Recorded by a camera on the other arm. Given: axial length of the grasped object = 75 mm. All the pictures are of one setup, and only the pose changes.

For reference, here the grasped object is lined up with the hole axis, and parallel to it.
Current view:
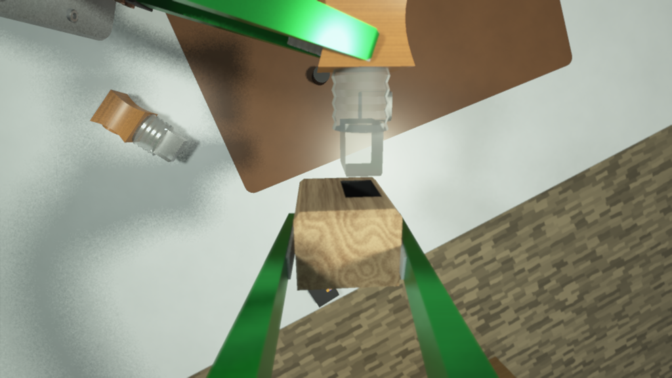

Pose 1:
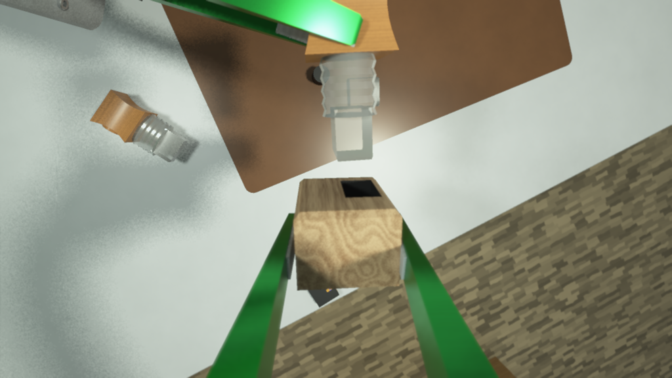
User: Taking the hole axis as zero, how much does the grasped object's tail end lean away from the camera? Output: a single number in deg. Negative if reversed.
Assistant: -0.3
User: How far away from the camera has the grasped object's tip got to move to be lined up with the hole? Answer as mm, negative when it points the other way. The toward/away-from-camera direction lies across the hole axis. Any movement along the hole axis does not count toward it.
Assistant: -5
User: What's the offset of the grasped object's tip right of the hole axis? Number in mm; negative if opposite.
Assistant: -4
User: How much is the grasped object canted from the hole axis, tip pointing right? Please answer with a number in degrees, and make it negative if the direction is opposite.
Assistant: +2.4
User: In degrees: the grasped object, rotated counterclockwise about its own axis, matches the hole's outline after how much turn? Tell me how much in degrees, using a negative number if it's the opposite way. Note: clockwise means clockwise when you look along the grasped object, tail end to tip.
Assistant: -0.8
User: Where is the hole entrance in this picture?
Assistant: (359, 188)
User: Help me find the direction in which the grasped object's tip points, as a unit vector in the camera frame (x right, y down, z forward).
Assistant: [0.05, 0.96, 0.28]

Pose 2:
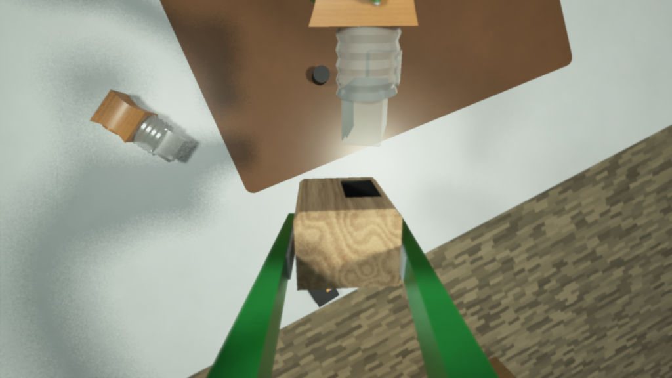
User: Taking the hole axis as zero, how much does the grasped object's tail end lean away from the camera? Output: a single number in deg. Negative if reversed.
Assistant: -10.9
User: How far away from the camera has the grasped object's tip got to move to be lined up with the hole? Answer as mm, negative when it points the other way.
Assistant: +3
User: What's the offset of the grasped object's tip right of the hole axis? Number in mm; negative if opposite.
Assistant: +2
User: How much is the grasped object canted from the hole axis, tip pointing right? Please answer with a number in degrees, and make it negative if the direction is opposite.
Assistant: -0.7
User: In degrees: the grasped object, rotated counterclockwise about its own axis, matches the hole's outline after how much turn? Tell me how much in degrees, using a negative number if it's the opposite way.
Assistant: +16.0
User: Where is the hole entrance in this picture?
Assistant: (359, 188)
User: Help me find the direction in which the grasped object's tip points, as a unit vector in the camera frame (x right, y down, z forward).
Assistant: [0.01, 0.89, 0.45]

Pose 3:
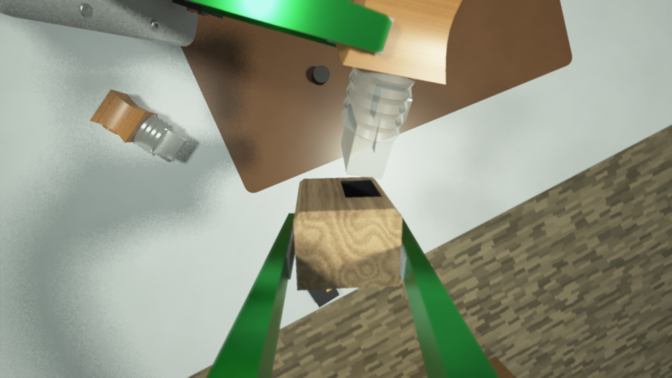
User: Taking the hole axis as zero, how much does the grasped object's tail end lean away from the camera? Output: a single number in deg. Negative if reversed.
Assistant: -15.0
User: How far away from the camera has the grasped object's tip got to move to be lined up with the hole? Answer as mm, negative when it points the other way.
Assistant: +2
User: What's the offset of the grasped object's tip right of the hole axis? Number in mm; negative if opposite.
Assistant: 0
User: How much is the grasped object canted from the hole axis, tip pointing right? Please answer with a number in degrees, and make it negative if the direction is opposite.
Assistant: -12.7
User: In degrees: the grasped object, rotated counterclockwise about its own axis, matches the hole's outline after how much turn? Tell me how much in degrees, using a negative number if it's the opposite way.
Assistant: -1.4
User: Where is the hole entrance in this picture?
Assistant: (359, 188)
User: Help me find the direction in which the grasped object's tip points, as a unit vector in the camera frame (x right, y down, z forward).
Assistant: [-0.19, 0.83, 0.52]

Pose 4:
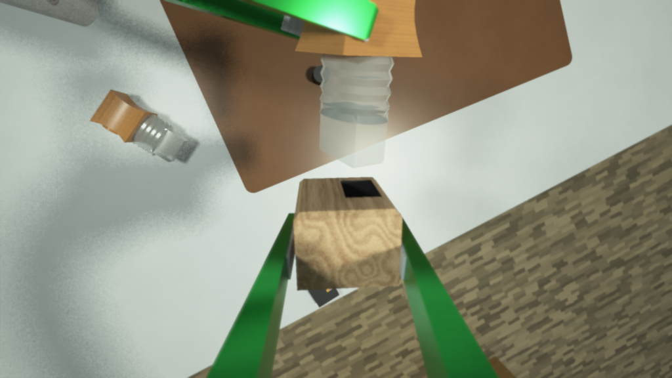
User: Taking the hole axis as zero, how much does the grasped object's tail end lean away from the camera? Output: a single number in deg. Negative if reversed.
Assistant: -7.1
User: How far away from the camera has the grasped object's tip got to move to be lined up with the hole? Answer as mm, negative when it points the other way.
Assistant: +1
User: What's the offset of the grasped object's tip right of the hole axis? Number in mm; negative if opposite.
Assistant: -4
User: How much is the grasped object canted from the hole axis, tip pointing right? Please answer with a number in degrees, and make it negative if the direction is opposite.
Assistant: -3.4
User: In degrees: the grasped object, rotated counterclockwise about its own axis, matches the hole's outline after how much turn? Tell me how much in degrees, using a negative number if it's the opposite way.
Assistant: -27.8
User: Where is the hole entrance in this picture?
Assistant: (359, 188)
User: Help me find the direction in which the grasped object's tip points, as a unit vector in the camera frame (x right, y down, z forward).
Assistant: [-0.04, 0.92, 0.40]

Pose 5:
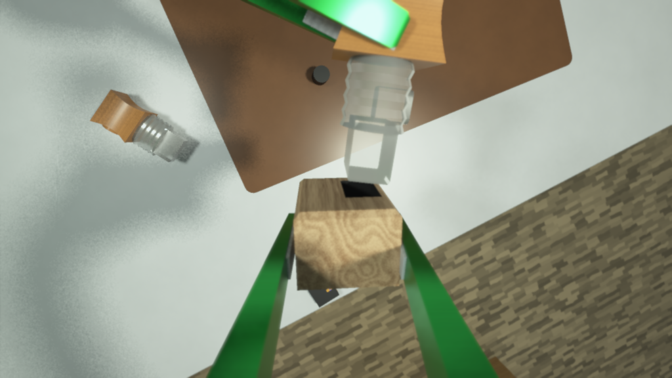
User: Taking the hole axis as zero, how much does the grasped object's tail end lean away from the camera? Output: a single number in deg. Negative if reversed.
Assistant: +0.6
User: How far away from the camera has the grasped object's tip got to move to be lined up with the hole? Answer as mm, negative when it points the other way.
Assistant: +17
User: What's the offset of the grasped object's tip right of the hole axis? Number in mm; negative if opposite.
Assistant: +2
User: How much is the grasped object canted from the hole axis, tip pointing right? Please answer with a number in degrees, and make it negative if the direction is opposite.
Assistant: -7.6
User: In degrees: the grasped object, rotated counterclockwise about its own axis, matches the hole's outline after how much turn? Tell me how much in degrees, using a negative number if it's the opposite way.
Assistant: +2.1
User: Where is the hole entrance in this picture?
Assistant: (359, 188)
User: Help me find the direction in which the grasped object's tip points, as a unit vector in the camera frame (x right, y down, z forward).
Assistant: [-0.12, 0.95, 0.27]
